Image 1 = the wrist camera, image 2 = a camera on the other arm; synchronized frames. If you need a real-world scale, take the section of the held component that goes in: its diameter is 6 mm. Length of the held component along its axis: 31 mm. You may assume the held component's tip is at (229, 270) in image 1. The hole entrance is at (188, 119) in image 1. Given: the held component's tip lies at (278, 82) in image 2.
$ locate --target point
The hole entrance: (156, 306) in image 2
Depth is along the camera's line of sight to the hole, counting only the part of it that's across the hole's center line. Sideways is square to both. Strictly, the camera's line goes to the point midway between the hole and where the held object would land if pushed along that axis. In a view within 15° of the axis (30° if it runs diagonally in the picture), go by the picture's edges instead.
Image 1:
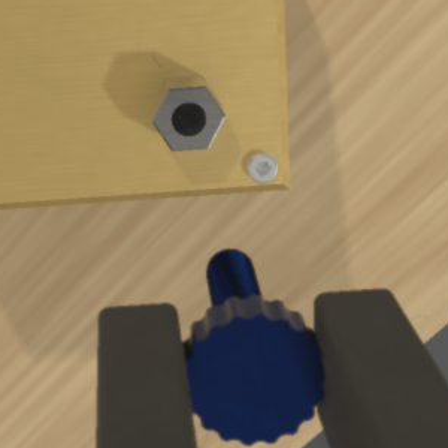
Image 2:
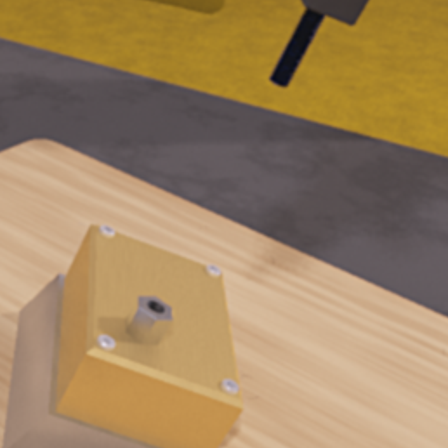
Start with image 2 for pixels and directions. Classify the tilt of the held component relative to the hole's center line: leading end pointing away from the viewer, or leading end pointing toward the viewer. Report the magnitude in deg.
0.5° toward

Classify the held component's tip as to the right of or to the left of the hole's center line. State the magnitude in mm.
0.9 mm left
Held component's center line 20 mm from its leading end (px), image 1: (244, 337)
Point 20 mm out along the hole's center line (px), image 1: (196, 146)
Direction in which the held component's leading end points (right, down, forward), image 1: [0.03, -0.30, 0.95]
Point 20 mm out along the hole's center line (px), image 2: (184, 256)
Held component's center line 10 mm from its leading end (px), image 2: (296, 48)
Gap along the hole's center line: 78.4 mm
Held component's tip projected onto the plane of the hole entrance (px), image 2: (153, 305)
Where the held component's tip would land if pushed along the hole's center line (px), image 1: (189, 124)

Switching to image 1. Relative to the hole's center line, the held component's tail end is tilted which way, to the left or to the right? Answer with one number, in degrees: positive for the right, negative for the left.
-0.8
